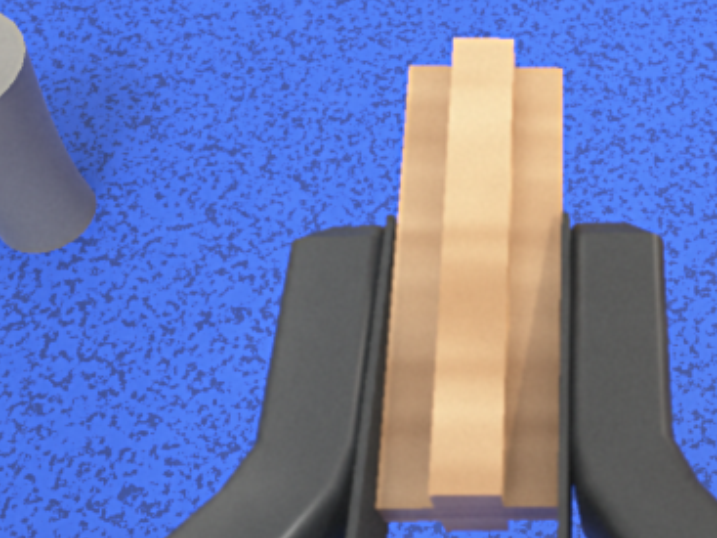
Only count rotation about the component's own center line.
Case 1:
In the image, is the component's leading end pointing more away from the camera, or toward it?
Away
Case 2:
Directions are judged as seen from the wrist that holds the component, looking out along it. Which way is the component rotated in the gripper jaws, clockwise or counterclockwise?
Clockwise
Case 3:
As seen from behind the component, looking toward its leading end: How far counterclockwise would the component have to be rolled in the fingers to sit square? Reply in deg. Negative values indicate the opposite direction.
2.7
